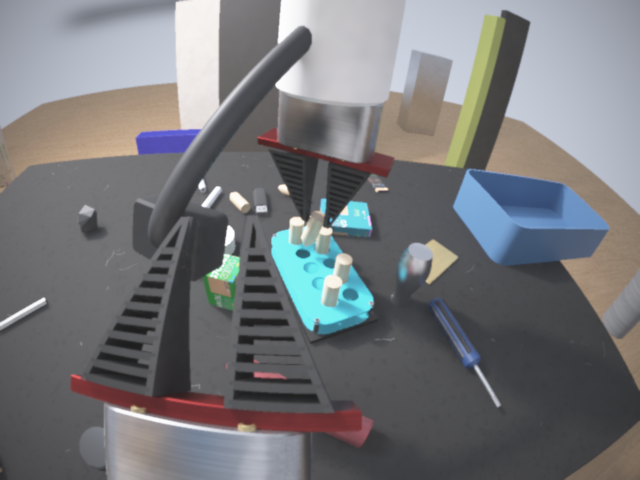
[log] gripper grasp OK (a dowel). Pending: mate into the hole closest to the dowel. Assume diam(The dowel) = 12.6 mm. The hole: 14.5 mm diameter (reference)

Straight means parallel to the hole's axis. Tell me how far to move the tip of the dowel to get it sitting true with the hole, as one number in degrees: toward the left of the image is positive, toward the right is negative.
-14°
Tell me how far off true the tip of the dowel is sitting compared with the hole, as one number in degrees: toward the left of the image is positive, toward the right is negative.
14°
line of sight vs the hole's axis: 47°
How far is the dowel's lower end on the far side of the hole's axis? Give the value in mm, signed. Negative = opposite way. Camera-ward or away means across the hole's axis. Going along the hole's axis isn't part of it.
0
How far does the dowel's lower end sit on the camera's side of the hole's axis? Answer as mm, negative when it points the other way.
0
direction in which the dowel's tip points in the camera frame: [-0.33, 0.66, 0.68]
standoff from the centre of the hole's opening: 10 mm
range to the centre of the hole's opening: 27.8 cm
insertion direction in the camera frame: [-0.10, 0.76, 0.64]
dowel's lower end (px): (305, 244)
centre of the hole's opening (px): (303, 253)
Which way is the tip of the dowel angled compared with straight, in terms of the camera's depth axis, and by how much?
Away from the camera, 5°
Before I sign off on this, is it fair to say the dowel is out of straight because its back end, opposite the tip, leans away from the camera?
No
